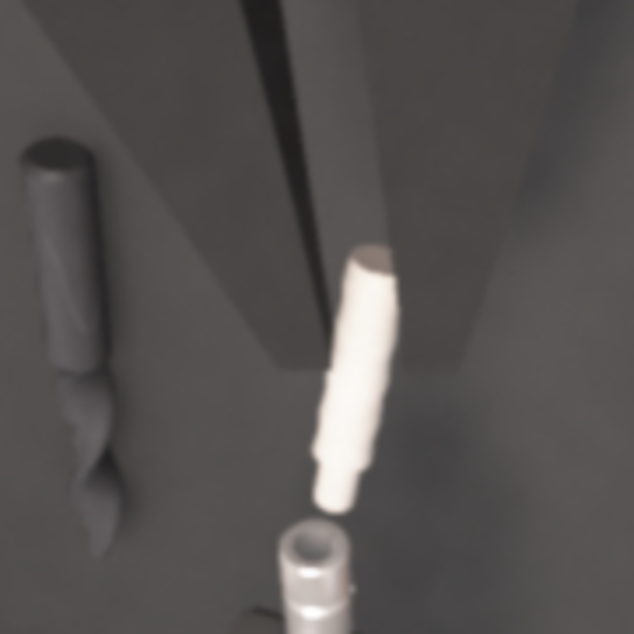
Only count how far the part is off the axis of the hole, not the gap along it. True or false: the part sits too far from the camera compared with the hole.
True
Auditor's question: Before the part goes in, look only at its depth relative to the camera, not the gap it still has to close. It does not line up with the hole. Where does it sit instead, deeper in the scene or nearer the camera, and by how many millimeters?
Deeper in the scene, 1.9 mm
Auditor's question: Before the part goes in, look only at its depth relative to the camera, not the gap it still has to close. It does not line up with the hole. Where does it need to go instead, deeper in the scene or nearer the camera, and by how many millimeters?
Nearer the camera, 1.9 mm
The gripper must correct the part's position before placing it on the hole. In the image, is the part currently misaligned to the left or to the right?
To the right
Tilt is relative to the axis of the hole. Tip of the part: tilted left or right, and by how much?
Left by 11°
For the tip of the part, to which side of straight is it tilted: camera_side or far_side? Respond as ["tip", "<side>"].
["tip", "camera_side"]
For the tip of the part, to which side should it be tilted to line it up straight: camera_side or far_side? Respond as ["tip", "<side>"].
["tip", "far_side"]
